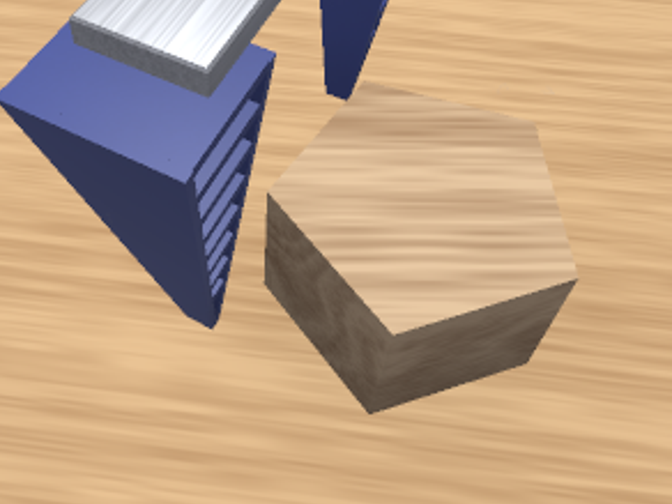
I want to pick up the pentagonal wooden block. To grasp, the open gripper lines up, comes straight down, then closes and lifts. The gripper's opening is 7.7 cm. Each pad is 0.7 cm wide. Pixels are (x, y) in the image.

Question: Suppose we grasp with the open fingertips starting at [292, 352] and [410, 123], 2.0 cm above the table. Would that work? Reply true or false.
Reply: true
